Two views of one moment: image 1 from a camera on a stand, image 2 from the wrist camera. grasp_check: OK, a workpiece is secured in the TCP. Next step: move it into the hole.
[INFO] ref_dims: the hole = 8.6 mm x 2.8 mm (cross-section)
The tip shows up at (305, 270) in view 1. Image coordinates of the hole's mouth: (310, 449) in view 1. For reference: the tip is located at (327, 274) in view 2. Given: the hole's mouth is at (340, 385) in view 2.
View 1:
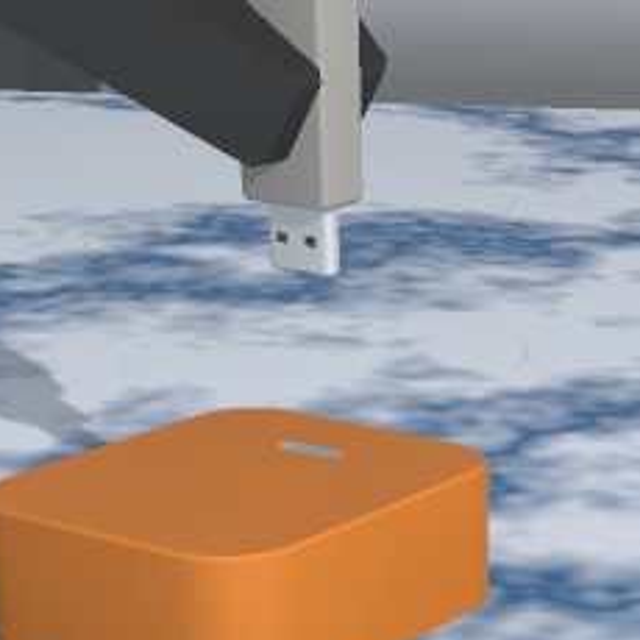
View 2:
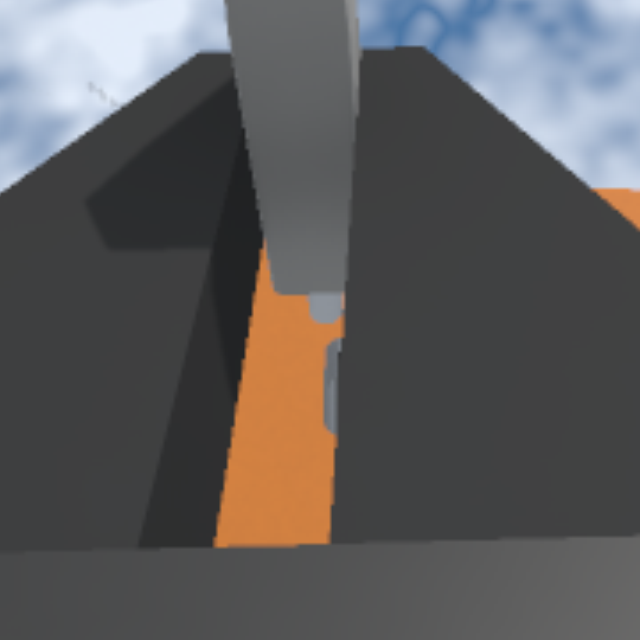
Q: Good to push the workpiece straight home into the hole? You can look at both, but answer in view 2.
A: Yes. It's lined up and straight, so push it straight in.
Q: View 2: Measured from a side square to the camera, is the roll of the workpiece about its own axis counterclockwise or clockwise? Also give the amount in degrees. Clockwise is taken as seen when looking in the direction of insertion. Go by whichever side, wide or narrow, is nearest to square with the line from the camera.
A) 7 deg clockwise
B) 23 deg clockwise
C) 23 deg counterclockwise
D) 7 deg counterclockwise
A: A
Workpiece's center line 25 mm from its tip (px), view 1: (295, 16)
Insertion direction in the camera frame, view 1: [-0.02, 0.91, 0.40]
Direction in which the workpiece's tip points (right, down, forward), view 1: [-0.02, 0.91, 0.40]
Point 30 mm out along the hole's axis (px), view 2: (319, 198)
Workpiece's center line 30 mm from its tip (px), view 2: (299, 28)
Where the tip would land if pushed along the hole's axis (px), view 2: (340, 384)
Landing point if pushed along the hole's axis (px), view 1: (311, 449)
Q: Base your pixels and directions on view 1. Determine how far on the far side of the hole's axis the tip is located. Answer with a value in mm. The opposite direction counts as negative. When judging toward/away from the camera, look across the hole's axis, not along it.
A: 0.0
